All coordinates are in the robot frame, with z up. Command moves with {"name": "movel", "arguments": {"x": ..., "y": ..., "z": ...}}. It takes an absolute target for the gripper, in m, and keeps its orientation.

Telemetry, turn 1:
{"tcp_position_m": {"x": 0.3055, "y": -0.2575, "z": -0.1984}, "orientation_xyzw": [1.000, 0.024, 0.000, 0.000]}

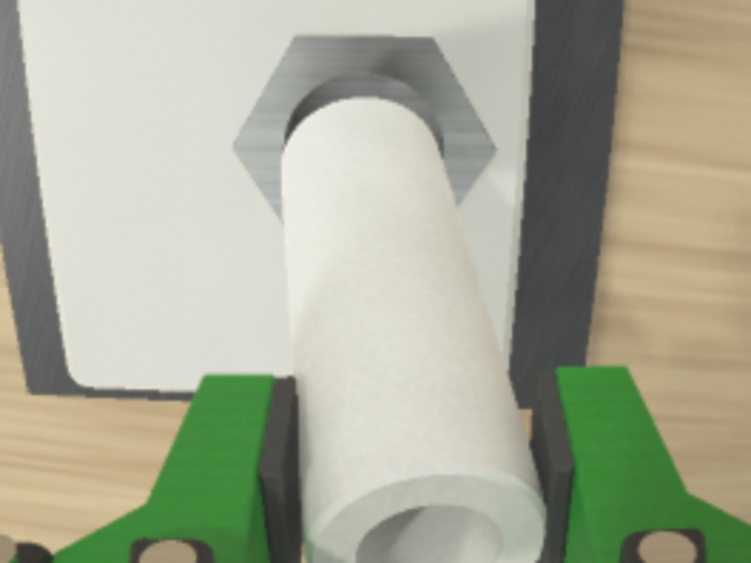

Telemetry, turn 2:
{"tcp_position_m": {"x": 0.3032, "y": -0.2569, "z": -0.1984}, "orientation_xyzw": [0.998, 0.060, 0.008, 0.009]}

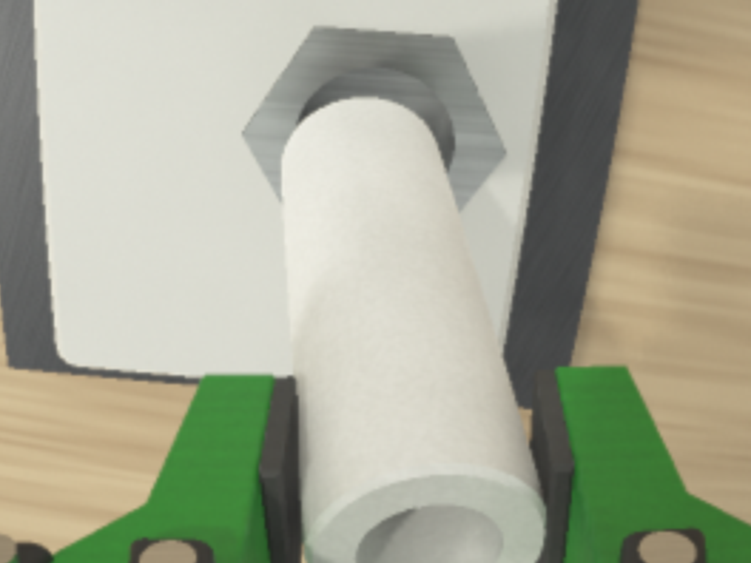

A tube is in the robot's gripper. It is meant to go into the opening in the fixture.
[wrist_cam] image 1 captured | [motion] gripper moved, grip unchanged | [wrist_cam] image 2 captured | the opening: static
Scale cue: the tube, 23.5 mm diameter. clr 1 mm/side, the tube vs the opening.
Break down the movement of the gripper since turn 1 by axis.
{"x": -0.0023, "y": 0.0006, "z": 0.0000}

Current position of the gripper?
{"x": 0.3032, "y": -0.2569, "z": -0.1984}

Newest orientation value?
[0.998, 0.060, 0.008, 0.009]
